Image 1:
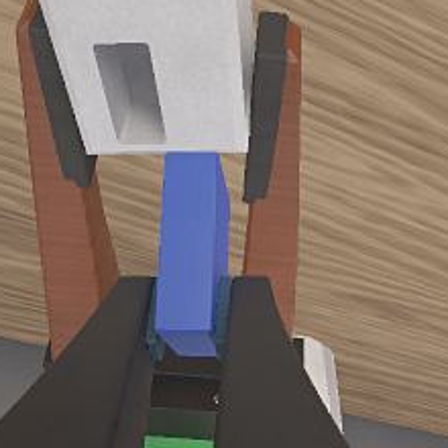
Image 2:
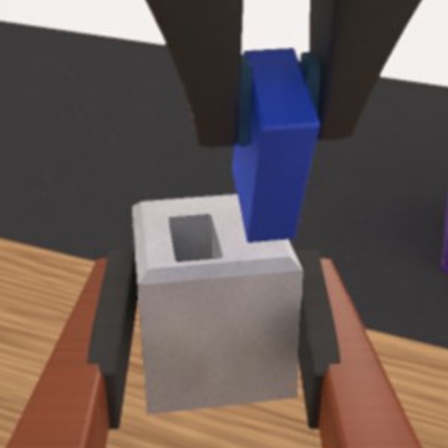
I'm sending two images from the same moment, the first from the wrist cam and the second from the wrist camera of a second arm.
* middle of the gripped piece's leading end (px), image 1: (200, 177)
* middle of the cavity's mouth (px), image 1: (132, 97)
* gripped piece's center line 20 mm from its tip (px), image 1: (195, 277)
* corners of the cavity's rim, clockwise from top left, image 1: (91, 43), (148, 42), (167, 144), (118, 144)
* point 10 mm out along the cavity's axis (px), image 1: (123, 127)
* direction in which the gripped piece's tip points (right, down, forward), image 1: [0.03, -0.98, 0.18]
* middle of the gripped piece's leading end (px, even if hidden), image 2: (261, 202)
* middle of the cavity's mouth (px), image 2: (194, 236)
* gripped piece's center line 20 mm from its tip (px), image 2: (271, 136)
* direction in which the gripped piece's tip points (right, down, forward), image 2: [-0.04, 0.66, 0.75]
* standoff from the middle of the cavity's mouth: 12 mm
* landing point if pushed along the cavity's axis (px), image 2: (261, 253)
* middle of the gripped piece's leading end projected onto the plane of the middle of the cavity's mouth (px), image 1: (206, 140)

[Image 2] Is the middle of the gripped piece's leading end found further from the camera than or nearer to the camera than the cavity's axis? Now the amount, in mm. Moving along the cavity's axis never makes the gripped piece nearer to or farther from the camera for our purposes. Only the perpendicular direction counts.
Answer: 7 mm nearer

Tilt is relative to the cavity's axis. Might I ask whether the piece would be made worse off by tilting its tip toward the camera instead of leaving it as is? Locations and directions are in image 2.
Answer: No

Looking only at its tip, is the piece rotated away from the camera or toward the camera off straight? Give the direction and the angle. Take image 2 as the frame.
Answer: Away from the camera, 26°

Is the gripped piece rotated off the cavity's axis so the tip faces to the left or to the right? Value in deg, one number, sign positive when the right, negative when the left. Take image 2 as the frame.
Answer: -3

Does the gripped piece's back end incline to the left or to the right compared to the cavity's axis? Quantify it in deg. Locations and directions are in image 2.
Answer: 3° right

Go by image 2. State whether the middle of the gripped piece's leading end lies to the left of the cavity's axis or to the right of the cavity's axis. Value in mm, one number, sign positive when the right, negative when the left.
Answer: +14

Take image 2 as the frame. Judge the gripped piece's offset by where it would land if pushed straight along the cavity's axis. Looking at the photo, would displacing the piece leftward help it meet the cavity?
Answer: Yes
